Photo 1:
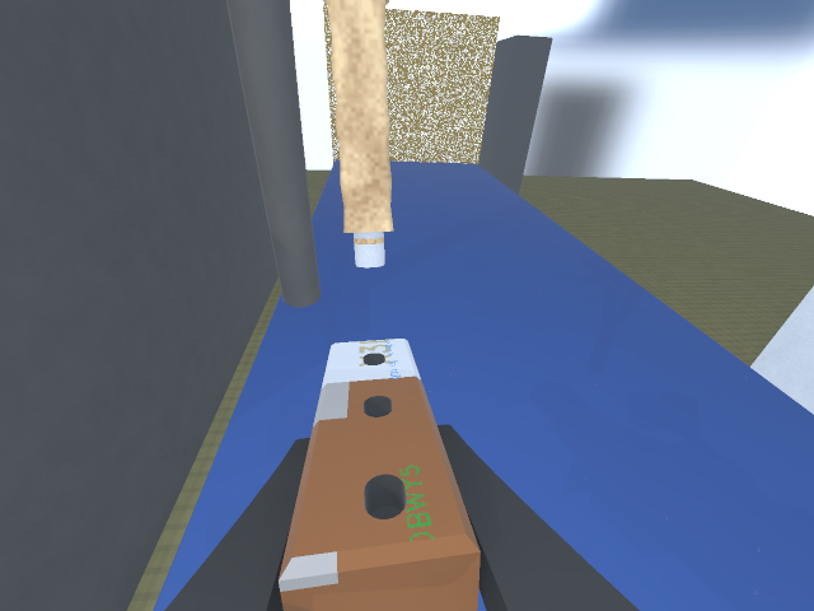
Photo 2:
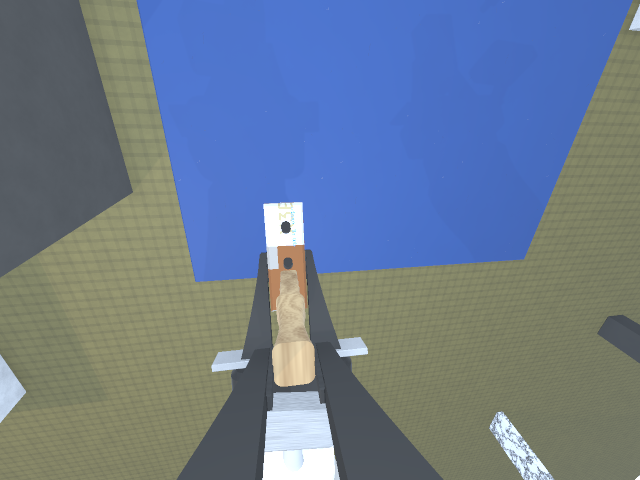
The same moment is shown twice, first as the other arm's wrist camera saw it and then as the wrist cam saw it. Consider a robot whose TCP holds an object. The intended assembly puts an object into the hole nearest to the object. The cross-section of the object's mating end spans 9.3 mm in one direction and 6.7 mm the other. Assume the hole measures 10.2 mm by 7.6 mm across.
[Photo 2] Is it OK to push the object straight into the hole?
Yes. It's lined up and straight, so slide it straight in.

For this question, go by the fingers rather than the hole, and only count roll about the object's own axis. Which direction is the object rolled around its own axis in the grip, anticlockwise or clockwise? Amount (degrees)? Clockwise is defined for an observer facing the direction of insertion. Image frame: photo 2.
0 degrees
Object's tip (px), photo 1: [370, 264]
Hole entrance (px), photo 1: [377, 405]
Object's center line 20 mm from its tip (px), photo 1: [365, 172]
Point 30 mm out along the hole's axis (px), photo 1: [371, 295]
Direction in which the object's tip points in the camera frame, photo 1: [0.02, 0.96, 0.28]
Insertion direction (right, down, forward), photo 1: [0.02, 0.96, 0.28]
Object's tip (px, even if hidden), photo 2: [288, 276]
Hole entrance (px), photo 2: [288, 263]
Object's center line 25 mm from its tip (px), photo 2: [289, 289]
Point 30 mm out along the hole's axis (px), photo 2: [288, 273]
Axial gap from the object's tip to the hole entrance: 3.76 cm
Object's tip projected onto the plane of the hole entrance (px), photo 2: [288, 263]
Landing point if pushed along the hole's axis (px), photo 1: [377, 405]

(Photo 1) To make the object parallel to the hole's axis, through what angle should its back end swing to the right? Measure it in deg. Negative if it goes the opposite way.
0

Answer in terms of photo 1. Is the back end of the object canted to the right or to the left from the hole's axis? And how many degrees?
0 degrees
